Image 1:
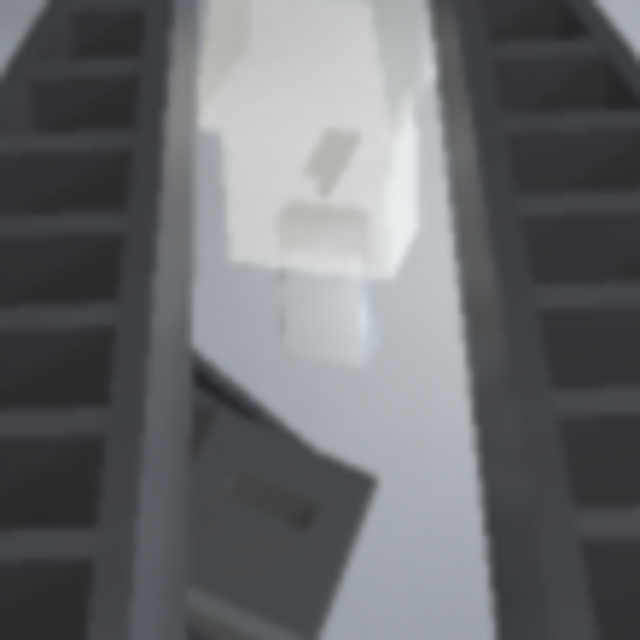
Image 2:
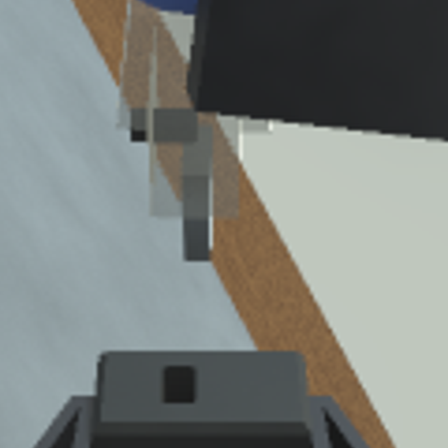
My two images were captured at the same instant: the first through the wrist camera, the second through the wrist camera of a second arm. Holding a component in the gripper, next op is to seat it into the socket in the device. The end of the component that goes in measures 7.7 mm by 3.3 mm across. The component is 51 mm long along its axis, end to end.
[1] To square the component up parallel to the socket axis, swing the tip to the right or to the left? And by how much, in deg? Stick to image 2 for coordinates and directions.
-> 1 degree left

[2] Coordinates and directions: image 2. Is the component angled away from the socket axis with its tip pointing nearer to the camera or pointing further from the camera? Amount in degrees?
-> 21 degrees further

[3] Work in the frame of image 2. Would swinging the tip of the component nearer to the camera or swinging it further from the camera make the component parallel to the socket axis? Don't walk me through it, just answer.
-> Nearer
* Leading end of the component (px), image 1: [329, 352]
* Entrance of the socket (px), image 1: [271, 499]
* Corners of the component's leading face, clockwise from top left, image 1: [294, 336], [375, 347], [366, 367], [283, 356]
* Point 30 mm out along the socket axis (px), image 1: [369, 257]
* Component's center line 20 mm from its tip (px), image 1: [320, 157]
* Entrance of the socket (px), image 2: [178, 384]
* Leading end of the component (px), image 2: [198, 238]
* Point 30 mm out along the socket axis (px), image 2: [176, 163]
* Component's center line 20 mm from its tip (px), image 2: [196, 112]
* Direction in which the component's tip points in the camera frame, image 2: [0.01, 0.56, 0.83]
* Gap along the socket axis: 20.5 mm
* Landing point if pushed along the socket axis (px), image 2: [198, 385]
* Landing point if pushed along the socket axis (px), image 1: [263, 515]

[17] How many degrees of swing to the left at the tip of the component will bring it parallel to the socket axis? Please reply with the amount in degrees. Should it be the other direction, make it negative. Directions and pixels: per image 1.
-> 21

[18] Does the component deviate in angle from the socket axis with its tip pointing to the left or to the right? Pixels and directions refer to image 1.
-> Right
